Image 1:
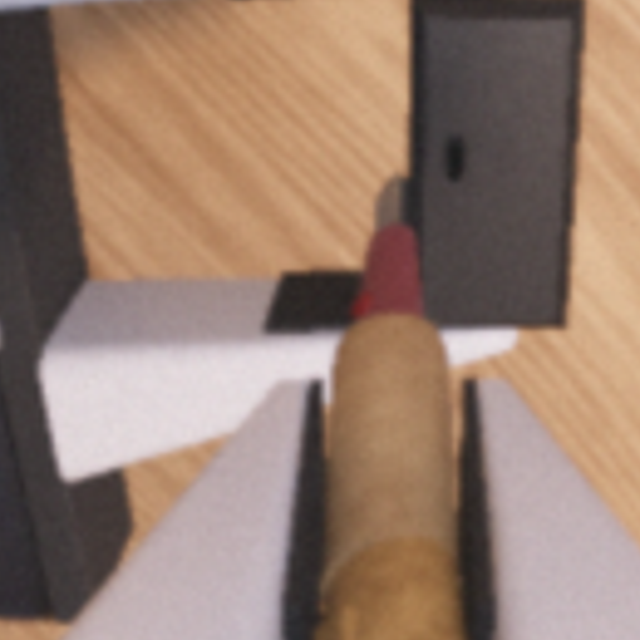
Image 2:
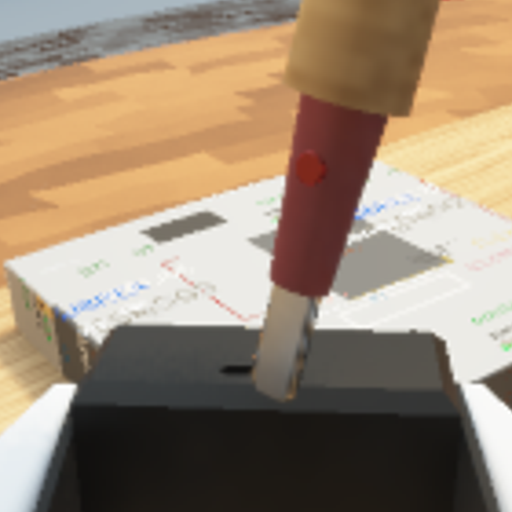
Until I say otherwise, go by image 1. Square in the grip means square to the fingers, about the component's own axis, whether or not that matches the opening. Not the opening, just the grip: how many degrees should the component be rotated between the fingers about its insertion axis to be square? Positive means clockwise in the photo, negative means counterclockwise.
-31°

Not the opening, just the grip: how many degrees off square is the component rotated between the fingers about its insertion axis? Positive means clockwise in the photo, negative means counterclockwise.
31°

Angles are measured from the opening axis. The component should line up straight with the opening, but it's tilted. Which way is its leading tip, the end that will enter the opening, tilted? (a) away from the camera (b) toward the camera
b

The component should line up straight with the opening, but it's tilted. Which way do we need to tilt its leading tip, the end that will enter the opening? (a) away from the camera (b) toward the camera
a

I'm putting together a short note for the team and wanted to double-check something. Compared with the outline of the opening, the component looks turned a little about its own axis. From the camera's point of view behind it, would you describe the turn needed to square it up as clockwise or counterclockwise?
Counterclockwise

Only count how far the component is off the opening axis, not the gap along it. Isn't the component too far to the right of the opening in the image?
No

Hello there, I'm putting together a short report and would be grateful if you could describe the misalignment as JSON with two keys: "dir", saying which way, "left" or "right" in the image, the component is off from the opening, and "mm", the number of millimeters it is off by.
{"dir": "left", "mm": 6.6}

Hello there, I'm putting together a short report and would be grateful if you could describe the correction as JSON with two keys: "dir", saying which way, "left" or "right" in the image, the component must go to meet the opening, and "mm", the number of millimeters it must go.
{"dir": "right", "mm": 6.6}

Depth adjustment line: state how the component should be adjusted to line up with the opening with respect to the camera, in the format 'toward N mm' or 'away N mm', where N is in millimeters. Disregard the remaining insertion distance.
toward 2.6 mm
